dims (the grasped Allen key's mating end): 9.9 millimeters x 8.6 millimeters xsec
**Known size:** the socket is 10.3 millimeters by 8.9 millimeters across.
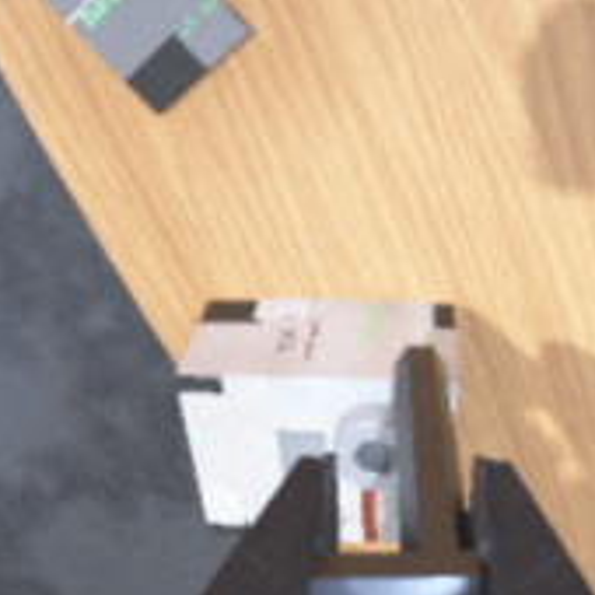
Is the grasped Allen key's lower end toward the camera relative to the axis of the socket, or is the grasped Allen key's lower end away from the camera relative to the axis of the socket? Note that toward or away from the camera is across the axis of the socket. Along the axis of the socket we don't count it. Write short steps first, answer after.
Tip at (419, 363), socket at (377, 459)
Gap along the axis ≈ 0.7 mm
Pushed straight in, it lands at (419, 361)
Its miss has a component of 100.9 px toward the camera
Scale that way ≈ 3.84 px/mm
Offset = 100.9 / 3.84 = 26.3 mm
So: Toward
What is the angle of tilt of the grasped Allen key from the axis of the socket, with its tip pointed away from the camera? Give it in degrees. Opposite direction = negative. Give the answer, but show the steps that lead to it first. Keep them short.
Tip at (419, 363)
50 mm back along its center line: (435, 546)
If it were straight, that would be at (409, 574)
The difference has a component of 27.7 px toward the camera
At about 4.54 px/mm, that's 27.7 / 4.54 = 6.1 mm
Its back end leans asin(6.1 / 50) = 7° that way, so its tip points away from the camera
So: +7
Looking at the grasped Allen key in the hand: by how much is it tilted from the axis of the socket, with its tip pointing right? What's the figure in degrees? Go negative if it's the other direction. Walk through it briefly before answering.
Tip at (419, 363)
50 mm back along its center line: (435, 546)
If it were straight, that would be at (409, 574)
The difference has a component of 22.5 px right
At about 7.18 px/mm, that's 22.5 / 7.18 = 3.1 mm
Its back end leans asin(3.1 / 50) = 4° that way, so its tip points left
So: -4
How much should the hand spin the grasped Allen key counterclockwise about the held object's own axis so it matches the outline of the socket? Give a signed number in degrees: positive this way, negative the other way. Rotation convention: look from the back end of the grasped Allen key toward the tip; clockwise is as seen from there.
0
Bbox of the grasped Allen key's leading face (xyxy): [398, 346, 440, 380]
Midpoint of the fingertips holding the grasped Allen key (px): (404, 492)
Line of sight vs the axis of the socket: 44 degrees
